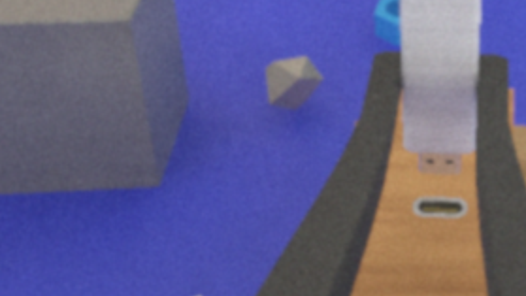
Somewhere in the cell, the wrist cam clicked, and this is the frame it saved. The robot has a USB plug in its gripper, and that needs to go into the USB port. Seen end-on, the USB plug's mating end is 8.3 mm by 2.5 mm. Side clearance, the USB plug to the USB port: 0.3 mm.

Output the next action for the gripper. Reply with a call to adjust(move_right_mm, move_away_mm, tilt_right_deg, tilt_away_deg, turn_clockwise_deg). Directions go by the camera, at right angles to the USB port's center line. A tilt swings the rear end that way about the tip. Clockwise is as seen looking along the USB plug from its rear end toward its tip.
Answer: adjust(0.0, 0.0, 0, 0, 0)
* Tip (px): (440, 170)
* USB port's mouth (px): (440, 207)
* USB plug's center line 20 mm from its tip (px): (440, 85)
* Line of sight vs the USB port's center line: 44°
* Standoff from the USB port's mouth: 9 mm
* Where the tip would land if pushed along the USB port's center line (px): (440, 207)
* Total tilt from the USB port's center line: 0°
